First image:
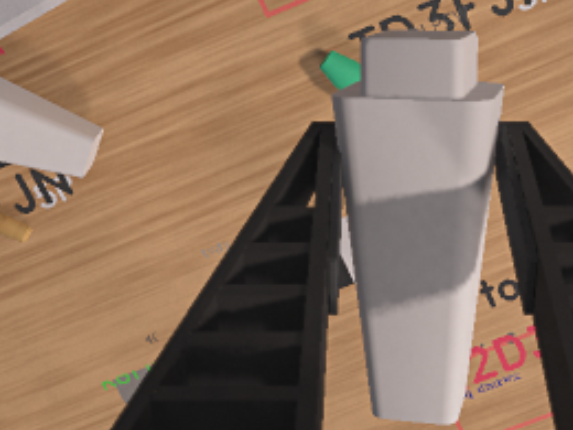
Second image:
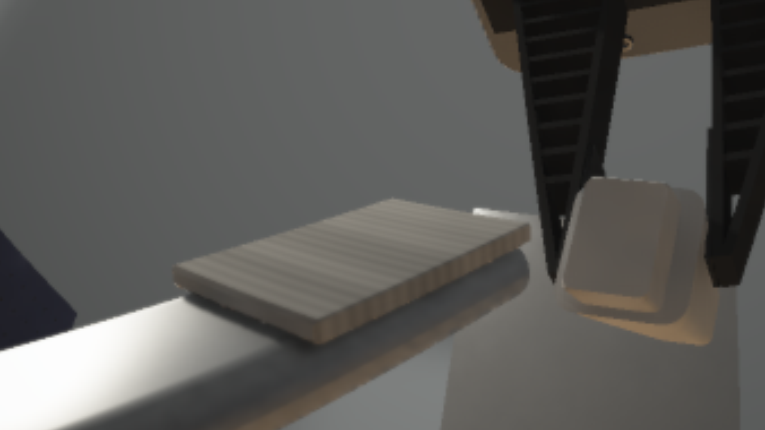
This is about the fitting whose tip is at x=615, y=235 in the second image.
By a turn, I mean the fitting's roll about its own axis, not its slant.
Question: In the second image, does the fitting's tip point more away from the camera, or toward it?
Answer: Toward
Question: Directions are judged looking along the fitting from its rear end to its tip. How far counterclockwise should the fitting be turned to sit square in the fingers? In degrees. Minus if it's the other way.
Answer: -12
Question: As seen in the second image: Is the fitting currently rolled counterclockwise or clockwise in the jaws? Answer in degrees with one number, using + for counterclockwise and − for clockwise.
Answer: -12
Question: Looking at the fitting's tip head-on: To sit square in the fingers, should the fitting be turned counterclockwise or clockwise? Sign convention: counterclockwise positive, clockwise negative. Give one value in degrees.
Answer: 12
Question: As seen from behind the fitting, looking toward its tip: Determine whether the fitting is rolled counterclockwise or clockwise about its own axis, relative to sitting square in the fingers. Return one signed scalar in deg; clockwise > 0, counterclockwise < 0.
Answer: -12
